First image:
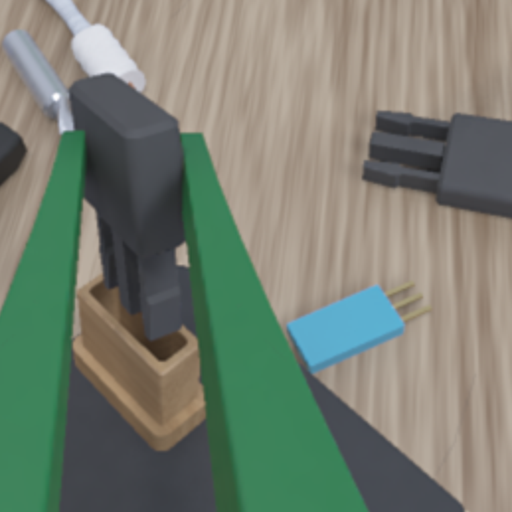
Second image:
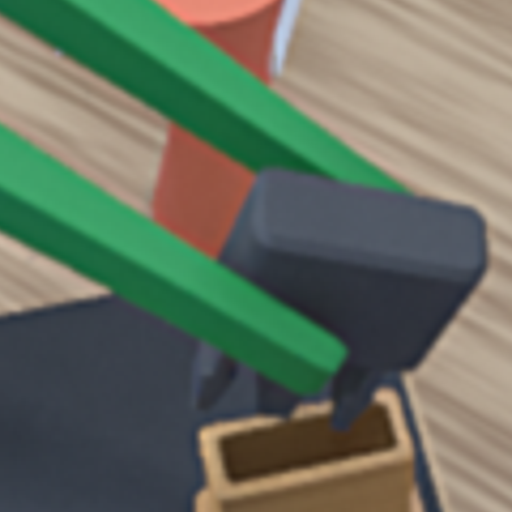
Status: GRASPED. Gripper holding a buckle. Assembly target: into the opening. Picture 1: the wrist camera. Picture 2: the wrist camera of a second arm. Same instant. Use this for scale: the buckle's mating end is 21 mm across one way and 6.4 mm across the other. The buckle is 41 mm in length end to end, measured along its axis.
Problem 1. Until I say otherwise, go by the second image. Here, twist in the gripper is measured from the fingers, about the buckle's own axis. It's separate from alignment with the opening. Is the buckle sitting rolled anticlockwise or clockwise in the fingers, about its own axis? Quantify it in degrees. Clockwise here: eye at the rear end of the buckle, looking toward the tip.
26 deg anticlockwise

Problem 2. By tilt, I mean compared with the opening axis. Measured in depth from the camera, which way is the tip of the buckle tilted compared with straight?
Away from the camera

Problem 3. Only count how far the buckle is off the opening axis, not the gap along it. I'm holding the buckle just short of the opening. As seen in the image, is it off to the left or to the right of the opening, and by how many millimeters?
To the left, 4 mm

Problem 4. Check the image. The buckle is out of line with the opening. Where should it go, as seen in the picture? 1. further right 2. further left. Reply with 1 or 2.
1

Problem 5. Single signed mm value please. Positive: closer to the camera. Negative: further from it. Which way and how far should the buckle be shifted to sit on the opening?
1

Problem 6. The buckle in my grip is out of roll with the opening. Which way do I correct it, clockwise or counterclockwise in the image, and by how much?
Counterclockwise, by 14°.

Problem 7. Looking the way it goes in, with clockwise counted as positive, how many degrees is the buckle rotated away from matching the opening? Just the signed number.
+14

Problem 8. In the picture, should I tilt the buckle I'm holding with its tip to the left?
No

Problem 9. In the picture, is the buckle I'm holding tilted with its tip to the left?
Yes

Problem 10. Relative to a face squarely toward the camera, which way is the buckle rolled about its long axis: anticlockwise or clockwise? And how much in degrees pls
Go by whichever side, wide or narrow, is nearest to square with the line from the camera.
26 deg anticlockwise

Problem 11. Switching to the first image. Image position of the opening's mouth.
(137, 315)

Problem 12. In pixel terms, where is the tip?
(141, 305)

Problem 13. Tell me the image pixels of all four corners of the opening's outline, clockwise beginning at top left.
(86, 290), (114, 271), (190, 342), (161, 365)

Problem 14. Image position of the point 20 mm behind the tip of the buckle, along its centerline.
(131, 211)

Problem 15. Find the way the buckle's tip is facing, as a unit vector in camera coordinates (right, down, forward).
[0.10, 0.89, 0.45]

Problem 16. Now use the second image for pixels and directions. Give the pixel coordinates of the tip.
(271, 396)

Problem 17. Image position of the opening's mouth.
(307, 442)

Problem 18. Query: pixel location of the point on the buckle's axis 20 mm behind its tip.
(318, 318)

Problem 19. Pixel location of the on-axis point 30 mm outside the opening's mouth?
(301, 306)

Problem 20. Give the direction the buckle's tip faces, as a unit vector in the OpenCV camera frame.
[-0.35, 0.34, 0.87]

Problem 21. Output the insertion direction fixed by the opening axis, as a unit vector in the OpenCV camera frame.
[-0.06, 0.42, 0.90]

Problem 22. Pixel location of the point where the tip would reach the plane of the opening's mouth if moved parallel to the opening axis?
(274, 435)

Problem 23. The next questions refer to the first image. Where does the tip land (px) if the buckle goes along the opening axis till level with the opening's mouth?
(142, 334)

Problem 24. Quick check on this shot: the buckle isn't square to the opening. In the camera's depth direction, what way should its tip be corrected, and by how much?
Away from the camera, 17°

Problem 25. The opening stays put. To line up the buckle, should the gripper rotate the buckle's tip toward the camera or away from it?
Rotate the tip 17° away from the camera.
